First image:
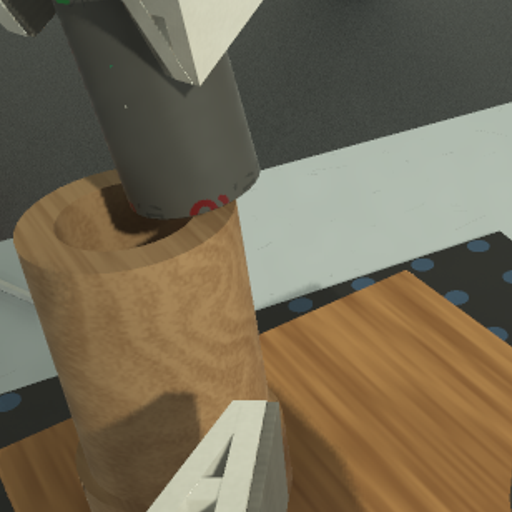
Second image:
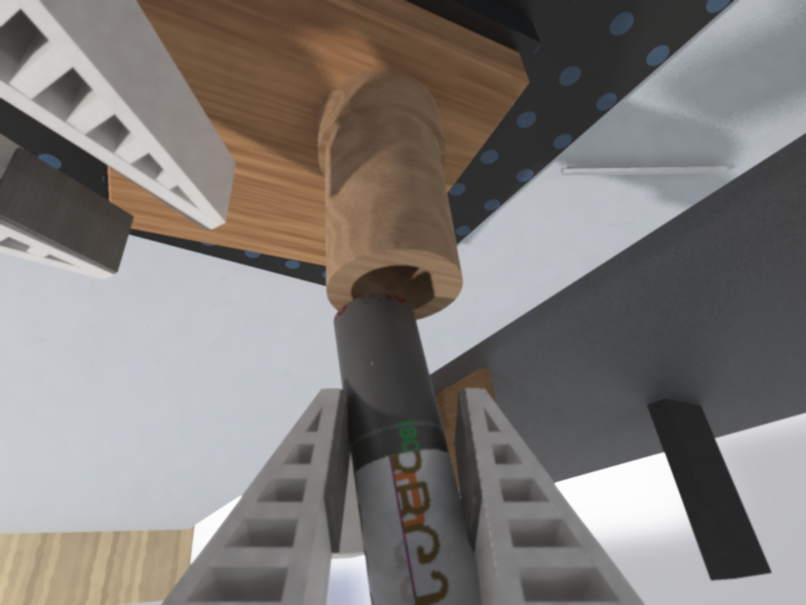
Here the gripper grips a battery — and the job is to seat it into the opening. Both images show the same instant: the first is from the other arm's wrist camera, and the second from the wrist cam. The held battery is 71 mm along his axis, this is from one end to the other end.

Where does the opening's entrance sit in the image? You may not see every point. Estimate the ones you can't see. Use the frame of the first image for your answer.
(127, 213)
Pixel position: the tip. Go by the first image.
(195, 186)
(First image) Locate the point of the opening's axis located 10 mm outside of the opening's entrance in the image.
(112, 154)
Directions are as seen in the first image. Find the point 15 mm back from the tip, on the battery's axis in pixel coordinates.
(167, 98)
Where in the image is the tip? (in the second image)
(373, 316)
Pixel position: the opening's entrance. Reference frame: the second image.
(395, 291)
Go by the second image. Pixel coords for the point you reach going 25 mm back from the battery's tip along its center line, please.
(390, 406)
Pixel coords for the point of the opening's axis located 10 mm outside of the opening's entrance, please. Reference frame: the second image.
(398, 327)
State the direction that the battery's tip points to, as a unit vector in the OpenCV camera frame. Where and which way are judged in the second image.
[-0.19, -0.81, 0.55]
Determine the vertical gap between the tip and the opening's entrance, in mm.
1.3
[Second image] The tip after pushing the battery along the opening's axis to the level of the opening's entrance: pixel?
(373, 312)
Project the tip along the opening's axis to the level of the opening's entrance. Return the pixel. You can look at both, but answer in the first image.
(197, 193)
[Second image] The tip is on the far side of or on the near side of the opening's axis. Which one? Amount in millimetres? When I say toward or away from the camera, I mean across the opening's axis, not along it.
9.6 mm to the far side
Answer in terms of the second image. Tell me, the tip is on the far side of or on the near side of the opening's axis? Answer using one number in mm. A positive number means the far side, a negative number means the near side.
9.6
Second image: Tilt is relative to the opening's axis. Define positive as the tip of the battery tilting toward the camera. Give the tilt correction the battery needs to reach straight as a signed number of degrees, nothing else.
3
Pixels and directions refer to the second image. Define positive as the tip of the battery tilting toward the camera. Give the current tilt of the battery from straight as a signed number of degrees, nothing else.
-3
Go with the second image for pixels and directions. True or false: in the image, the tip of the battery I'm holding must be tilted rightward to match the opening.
True
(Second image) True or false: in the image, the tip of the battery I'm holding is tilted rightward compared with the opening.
False
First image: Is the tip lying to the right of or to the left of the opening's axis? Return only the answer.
Right
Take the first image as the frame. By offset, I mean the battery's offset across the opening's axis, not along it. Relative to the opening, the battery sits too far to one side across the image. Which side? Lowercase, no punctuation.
right
